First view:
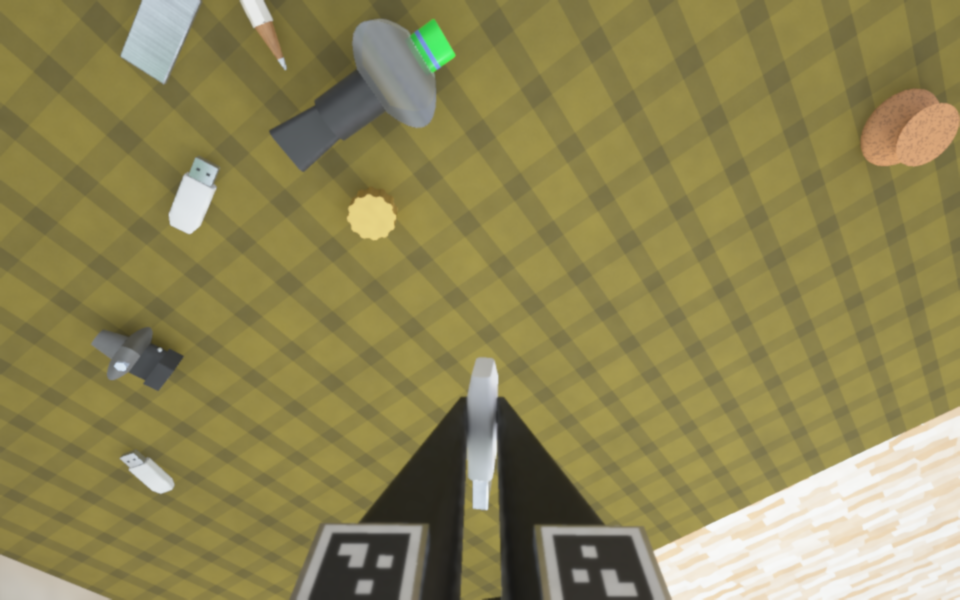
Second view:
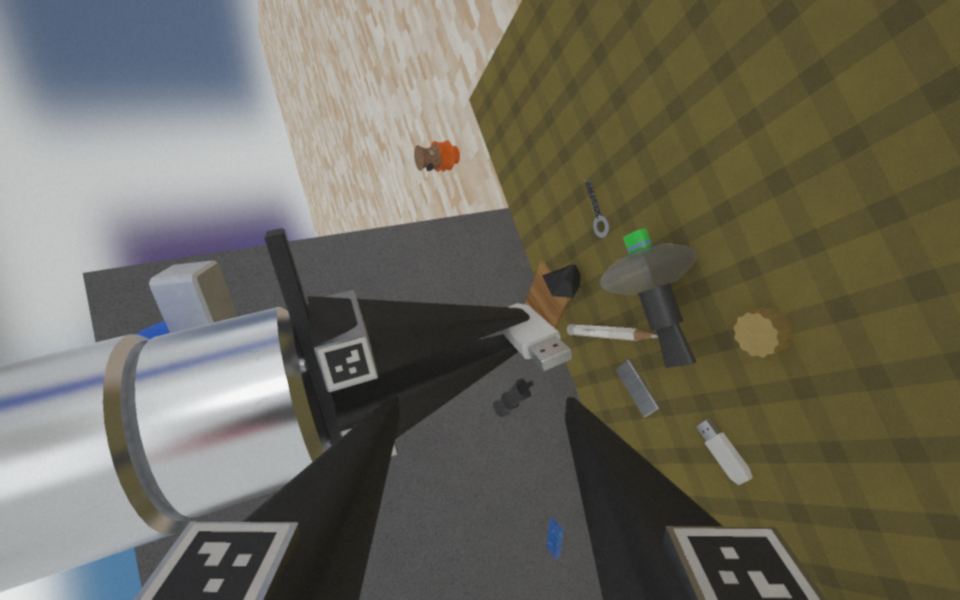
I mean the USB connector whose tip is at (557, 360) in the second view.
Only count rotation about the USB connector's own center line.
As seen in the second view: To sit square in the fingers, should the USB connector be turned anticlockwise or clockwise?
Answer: clockwise
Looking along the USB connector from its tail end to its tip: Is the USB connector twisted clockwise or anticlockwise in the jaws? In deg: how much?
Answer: clockwise, 7°
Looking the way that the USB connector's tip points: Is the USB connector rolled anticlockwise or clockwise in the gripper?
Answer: clockwise
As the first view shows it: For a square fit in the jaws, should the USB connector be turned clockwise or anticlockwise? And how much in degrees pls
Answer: anticlockwise, 7°
